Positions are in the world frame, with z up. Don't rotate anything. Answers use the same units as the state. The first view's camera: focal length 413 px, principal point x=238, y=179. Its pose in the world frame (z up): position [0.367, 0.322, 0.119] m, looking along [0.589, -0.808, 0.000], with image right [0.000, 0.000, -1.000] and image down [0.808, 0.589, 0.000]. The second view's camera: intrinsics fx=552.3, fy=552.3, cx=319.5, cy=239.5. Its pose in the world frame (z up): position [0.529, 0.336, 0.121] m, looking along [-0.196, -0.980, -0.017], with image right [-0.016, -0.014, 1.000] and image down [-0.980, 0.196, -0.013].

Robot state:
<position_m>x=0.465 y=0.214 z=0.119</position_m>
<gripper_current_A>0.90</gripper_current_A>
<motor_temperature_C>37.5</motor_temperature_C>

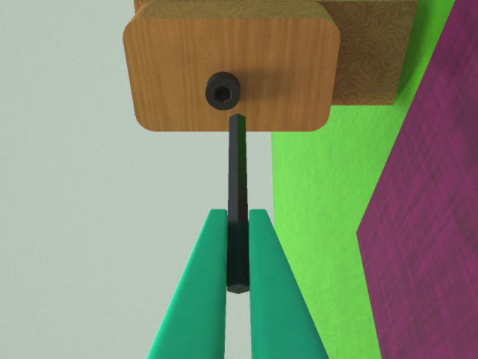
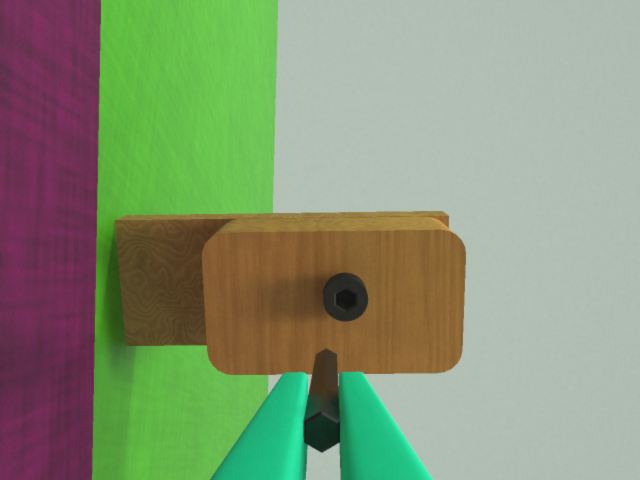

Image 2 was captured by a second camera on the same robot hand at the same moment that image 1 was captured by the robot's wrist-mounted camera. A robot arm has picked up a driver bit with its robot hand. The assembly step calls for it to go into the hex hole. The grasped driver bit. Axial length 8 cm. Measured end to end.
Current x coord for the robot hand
0.465

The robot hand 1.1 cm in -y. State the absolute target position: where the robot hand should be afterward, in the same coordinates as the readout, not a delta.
x=0.465 y=0.203 z=0.119
